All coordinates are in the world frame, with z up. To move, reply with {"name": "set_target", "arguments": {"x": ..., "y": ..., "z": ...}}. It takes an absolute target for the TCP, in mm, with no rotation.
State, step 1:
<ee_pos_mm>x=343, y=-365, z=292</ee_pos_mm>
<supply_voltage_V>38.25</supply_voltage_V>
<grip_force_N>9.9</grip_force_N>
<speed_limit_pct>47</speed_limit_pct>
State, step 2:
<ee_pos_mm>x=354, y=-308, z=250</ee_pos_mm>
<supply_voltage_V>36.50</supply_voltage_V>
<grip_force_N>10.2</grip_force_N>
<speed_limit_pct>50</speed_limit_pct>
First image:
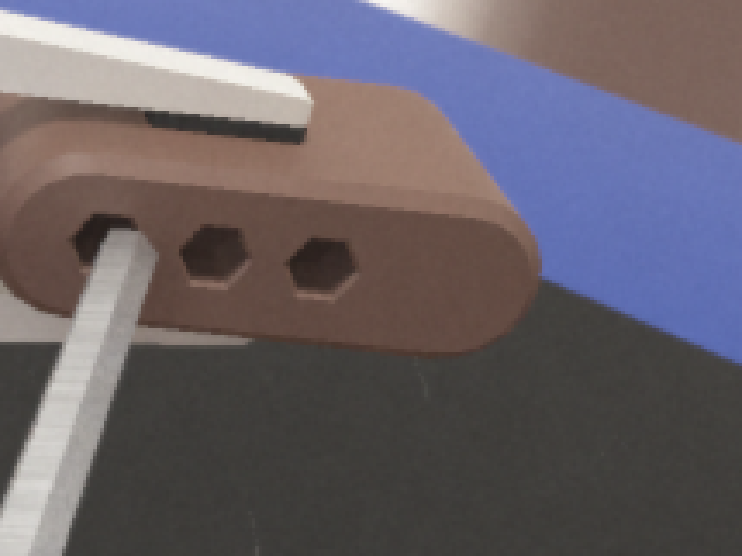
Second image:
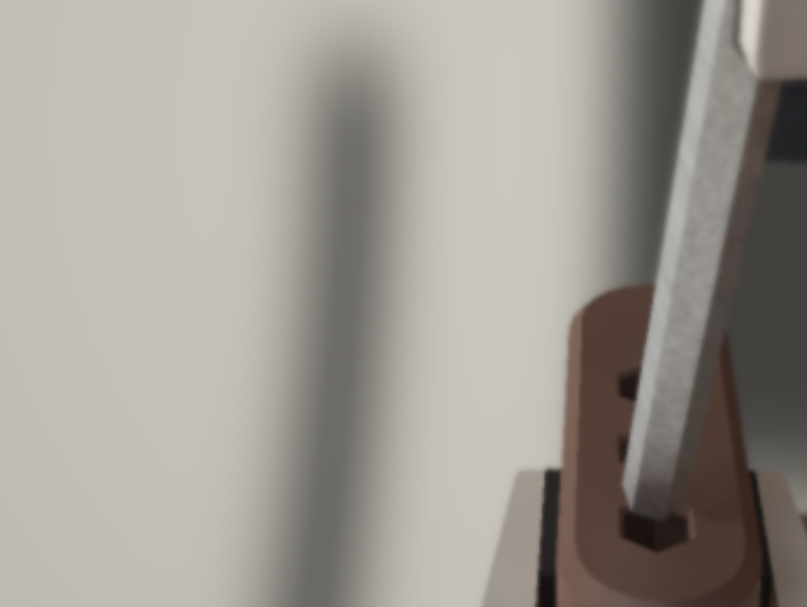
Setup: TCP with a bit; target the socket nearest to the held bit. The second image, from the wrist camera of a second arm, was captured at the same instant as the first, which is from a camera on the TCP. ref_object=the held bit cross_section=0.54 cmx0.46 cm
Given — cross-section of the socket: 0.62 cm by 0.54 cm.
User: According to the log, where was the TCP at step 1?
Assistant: x=343, y=-365, z=292
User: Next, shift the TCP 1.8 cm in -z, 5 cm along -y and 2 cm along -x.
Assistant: {"name": "set_target", "arguments": {"x": 334, "y": -358, "z": 232}}
